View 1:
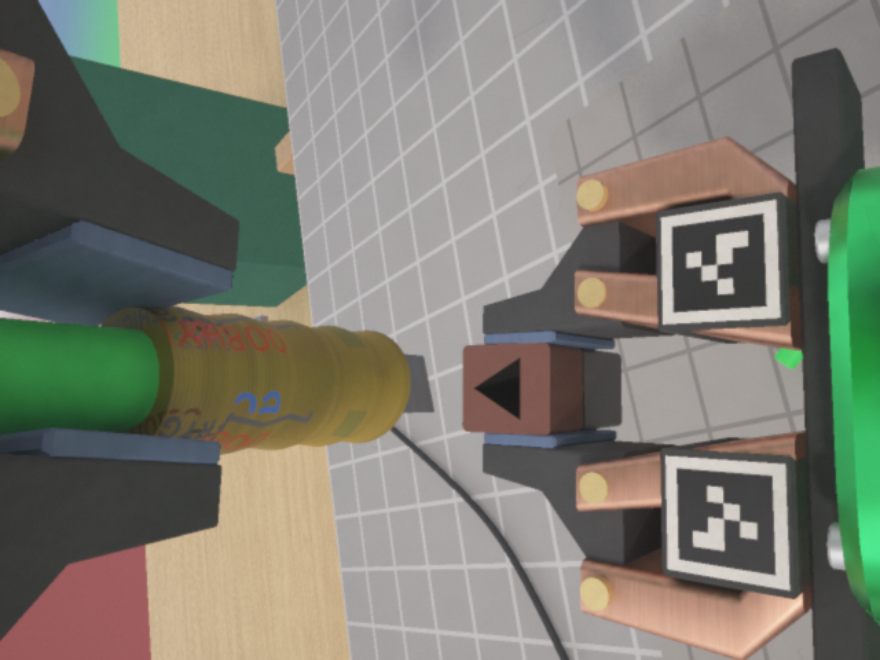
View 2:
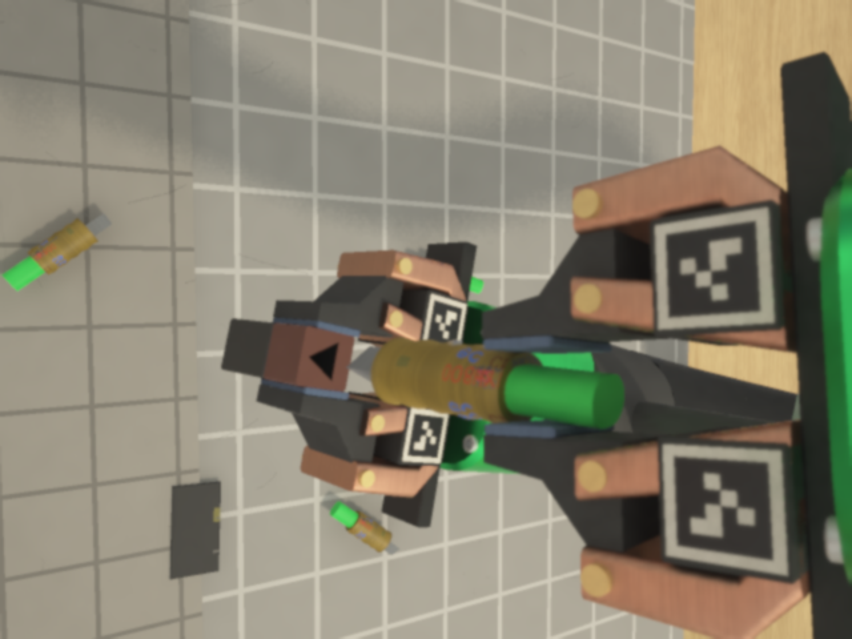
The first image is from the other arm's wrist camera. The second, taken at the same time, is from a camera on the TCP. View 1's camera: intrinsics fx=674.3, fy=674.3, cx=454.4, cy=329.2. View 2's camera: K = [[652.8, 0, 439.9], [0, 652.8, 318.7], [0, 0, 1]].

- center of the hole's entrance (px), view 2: (326, 360)
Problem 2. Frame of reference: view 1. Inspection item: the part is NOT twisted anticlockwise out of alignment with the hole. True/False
False
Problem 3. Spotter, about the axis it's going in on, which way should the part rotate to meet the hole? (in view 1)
Clockwise
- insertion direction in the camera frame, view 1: [0.54, 0.08, 0.84]
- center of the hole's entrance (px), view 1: (504, 388)
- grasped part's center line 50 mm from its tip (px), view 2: (543, 391)
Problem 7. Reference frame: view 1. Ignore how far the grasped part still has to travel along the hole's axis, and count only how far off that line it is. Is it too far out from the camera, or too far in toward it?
Too far out from the camera, 4.8 mm.
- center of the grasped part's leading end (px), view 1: (416, 387)
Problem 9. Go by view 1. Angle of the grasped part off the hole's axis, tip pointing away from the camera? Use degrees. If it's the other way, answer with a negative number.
-1
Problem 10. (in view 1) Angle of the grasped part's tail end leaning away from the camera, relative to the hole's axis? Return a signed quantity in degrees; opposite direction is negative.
1
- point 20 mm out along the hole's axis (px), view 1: (437, 387)
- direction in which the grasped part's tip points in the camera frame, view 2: [-0.75, -0.05, 0.66]
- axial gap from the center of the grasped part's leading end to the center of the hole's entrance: 18.4 mm
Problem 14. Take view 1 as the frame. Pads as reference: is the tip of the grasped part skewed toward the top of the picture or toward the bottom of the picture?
up
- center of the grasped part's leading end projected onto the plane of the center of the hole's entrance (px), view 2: (312, 357)
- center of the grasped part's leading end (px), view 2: (361, 365)
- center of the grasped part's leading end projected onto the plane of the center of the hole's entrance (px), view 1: (479, 388)
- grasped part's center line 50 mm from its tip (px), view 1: (73, 380)
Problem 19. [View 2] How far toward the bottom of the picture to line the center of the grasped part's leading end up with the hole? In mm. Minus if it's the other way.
0.1
